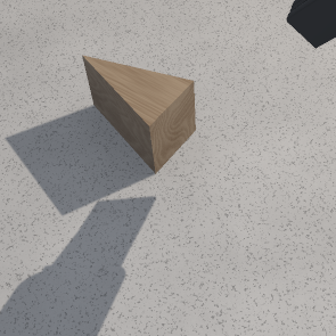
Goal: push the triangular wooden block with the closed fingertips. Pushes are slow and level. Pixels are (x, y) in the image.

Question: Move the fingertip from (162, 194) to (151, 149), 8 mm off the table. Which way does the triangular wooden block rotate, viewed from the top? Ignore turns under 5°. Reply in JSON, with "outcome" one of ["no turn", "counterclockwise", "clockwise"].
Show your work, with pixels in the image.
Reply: In the image, it goes mostly up.
The center of mass is at (144, 112). Projected to the push's height, it's at (146, 125).
The push's line passes through the center of mass.
Pushing up, through the center of mass, slides it with almost no turn.
Answer: {"outcome": "no turn"}
